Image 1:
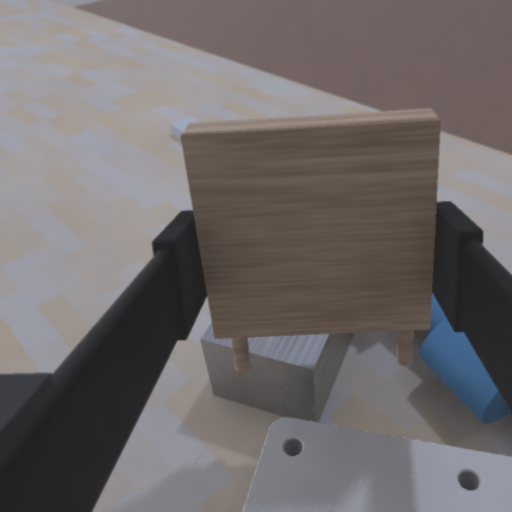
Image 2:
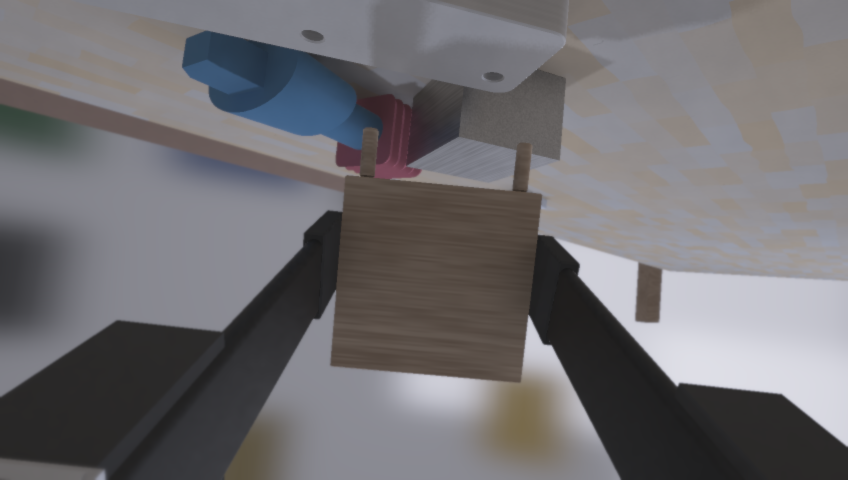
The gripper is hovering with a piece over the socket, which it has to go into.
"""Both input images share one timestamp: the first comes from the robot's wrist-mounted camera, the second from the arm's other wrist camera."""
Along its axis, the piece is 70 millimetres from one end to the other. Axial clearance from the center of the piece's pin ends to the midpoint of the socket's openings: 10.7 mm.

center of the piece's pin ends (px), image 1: [323, 366]
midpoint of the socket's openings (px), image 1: [377, 462]
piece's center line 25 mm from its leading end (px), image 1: [319, 291]
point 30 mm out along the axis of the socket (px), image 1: [381, 388]
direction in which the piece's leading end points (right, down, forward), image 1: [0.06, 0.89, 0.45]
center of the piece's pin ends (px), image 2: [448, 136]
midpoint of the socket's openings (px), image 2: [407, 58]
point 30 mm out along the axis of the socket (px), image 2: [394, 179]
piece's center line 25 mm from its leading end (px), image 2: [439, 221]
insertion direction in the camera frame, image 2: [0.10, -0.99, 0.09]
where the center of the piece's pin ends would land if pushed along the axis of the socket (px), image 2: [451, 100]
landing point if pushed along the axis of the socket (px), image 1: [324, 390]

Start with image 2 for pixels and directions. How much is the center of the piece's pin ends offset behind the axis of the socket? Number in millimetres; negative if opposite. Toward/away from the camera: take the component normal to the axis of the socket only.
22.9

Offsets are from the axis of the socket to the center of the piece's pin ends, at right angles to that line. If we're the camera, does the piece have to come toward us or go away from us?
toward us

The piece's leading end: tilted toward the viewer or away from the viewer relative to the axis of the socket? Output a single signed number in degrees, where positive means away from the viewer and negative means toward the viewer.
-9.6

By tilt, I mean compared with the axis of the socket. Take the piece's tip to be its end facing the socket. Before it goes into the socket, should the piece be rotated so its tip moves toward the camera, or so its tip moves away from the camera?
It should be rotated so its tip moves away from the camera.

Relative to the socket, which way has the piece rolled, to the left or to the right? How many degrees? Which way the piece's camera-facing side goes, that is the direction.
13.5° left

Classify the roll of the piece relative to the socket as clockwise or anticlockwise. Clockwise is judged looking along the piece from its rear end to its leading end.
anticlockwise

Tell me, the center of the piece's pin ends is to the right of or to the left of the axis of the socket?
right

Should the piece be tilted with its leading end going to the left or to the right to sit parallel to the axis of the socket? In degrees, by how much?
0.6° right

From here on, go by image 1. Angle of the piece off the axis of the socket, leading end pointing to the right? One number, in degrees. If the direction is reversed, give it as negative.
1.2

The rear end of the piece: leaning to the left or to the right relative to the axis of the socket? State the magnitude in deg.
1.2° left
